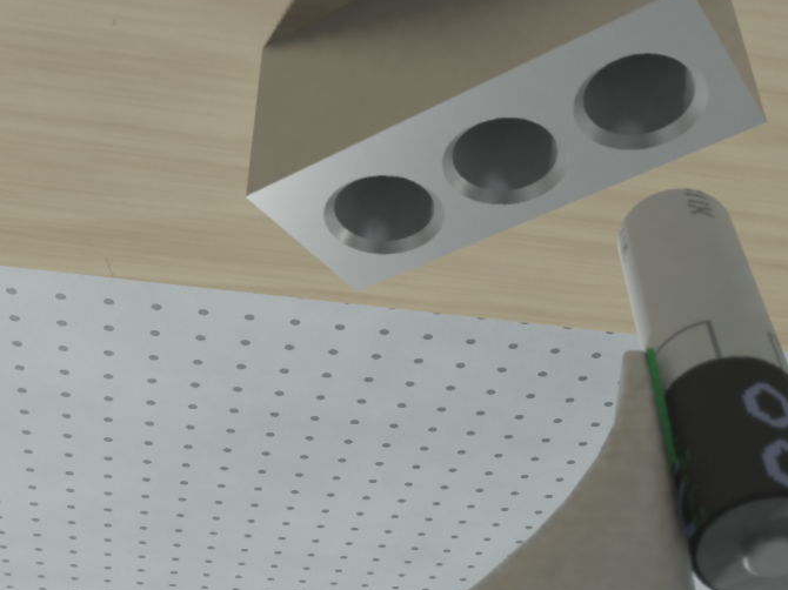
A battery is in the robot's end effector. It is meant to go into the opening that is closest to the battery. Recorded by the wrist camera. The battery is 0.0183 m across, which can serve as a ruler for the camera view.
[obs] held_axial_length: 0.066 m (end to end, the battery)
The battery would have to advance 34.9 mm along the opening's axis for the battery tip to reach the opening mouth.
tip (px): (674, 236)
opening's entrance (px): (640, 103)
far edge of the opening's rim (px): (648, 140)
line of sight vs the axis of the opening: 45 degrees
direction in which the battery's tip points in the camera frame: [0.01, -0.55, 0.84]
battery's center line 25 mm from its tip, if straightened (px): (701, 368)
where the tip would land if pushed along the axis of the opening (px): (644, 86)
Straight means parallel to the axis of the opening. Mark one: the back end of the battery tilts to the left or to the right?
right
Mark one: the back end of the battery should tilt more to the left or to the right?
left
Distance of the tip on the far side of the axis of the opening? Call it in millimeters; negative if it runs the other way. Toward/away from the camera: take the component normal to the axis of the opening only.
-3.8
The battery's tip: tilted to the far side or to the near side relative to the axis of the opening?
far side
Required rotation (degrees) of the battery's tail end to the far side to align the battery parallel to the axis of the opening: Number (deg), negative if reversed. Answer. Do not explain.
17
